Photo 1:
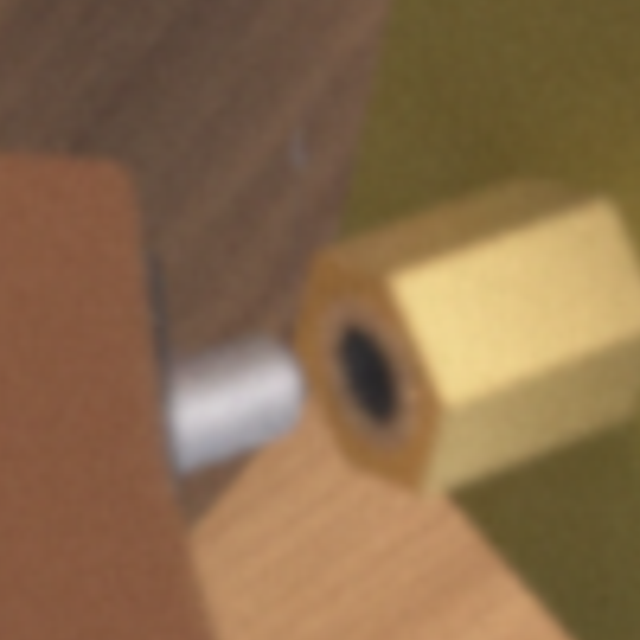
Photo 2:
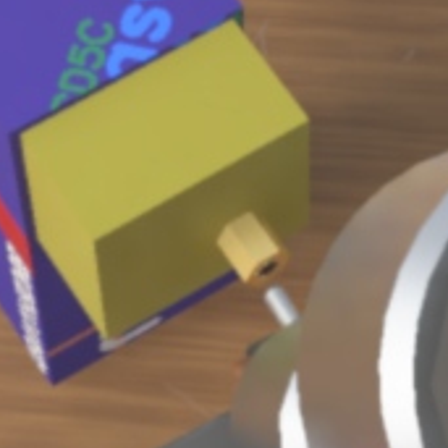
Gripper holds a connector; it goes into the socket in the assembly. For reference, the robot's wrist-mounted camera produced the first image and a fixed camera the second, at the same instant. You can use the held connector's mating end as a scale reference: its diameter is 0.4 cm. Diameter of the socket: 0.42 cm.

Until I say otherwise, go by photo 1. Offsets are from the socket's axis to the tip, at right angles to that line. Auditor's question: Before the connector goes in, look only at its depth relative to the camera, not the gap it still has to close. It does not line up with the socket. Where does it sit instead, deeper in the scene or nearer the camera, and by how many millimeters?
Nearer the camera, 2 mm
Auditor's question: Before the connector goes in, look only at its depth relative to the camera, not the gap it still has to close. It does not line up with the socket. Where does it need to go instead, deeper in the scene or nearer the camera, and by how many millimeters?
Deeper in the scene, 2 mm
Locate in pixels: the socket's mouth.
(367, 375)
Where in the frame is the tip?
(281, 380)
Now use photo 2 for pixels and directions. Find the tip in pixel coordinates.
(272, 291)
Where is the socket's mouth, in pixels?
(267, 268)
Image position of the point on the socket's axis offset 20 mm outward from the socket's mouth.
(325, 348)
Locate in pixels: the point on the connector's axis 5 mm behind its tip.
(285, 311)
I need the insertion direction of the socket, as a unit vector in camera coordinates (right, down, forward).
[-0.54, -0.67, 0.50]
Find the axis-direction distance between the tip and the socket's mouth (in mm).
5
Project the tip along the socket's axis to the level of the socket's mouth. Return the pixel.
(259, 273)
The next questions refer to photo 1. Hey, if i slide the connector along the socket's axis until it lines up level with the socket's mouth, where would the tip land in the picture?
(380, 343)
